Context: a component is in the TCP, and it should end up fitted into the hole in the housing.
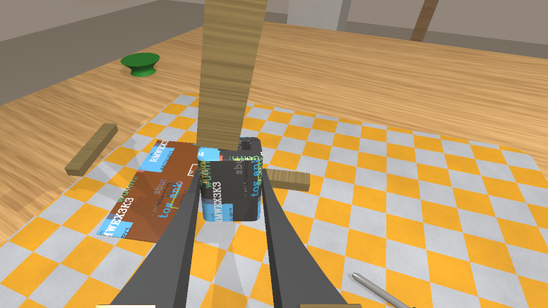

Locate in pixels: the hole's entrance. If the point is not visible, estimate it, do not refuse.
[234, 145]
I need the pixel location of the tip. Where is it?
[217, 141]
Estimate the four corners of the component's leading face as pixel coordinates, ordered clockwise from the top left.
[198, 131], [237, 136], [237, 151], [196, 146]
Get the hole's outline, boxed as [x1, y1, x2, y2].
[218, 140, 250, 150]
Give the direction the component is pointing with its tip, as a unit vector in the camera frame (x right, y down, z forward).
[-0.13, 0.67, 0.73]
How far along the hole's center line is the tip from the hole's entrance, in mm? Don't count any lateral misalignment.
21.7 mm
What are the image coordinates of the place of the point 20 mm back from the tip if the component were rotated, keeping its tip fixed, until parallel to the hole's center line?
[214, 82]
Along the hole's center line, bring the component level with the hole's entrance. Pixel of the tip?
[220, 192]
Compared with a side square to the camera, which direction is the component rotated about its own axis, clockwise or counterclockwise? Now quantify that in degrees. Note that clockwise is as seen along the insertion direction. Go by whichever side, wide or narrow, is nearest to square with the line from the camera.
Counterclockwise, 2 degrees
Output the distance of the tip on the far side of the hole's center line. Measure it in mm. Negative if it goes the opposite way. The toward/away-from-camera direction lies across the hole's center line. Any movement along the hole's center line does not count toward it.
-39.8
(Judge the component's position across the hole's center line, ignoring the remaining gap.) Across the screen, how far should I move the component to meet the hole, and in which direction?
7.0 mm to the right
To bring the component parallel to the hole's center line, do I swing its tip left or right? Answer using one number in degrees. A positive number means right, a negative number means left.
+9
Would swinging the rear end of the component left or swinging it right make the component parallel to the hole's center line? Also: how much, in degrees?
Left, 9 degrees
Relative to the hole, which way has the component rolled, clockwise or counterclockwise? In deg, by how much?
0 degrees
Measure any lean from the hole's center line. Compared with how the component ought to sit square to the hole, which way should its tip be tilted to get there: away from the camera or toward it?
Toward it
